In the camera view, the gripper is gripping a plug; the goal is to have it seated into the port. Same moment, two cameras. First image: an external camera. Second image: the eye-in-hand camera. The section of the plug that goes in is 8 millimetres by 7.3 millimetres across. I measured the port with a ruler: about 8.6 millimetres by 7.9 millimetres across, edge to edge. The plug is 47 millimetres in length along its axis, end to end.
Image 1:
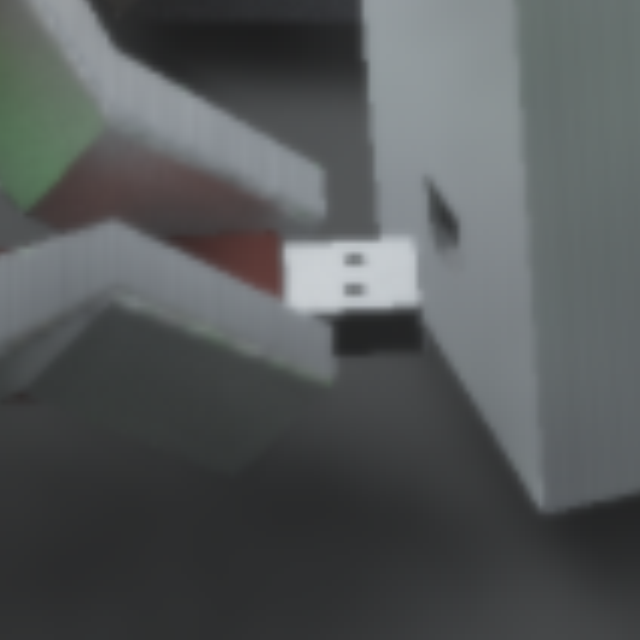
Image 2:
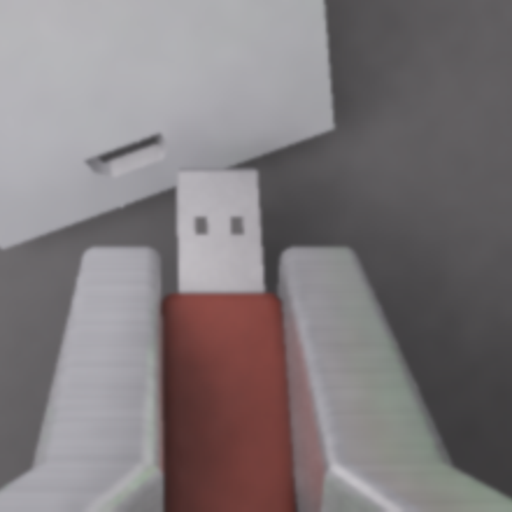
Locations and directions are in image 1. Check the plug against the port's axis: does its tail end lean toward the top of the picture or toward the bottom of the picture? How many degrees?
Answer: up, 9.5 degrees
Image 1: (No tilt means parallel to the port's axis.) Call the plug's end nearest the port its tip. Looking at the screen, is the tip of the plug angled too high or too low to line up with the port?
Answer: Too low
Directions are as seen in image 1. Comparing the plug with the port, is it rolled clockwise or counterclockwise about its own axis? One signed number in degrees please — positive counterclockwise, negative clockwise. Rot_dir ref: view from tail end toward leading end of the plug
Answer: -11.7
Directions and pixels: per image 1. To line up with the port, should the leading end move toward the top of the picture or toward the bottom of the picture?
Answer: up
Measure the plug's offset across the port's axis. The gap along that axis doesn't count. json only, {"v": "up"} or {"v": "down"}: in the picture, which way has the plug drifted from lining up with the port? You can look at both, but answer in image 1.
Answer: {"v": "down"}
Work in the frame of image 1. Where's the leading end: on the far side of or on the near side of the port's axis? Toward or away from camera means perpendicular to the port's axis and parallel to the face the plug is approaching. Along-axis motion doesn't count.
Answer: near side
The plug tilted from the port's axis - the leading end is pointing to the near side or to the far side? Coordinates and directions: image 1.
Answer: near side
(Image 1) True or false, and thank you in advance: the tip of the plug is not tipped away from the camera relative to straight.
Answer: True
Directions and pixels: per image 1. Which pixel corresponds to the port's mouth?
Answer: (444, 233)
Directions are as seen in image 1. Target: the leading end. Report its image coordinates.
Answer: (421, 299)
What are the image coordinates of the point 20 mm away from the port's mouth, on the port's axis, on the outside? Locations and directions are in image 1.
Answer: (233, 282)
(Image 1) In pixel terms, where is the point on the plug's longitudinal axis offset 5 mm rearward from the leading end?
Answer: (365, 302)
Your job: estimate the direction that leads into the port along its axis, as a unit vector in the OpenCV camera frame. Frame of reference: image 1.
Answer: [0.97, -0.19, 0.17]
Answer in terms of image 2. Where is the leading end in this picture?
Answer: (214, 177)
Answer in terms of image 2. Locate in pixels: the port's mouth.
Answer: (130, 157)
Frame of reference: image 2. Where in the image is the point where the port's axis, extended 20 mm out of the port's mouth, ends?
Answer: (186, 351)
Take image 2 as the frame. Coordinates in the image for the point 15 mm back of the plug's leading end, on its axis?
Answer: (220, 333)
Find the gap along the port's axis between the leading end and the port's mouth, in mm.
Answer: 5 mm
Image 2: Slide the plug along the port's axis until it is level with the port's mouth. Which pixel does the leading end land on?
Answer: (199, 134)
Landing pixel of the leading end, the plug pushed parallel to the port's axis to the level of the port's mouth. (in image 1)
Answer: (475, 286)
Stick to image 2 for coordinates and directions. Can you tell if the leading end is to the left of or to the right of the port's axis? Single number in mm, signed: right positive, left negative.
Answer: 8
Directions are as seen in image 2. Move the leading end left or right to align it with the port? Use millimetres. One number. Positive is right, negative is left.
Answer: -8
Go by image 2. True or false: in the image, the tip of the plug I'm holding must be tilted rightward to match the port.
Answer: False
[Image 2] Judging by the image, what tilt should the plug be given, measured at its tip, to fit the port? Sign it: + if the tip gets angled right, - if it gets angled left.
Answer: -16.7°
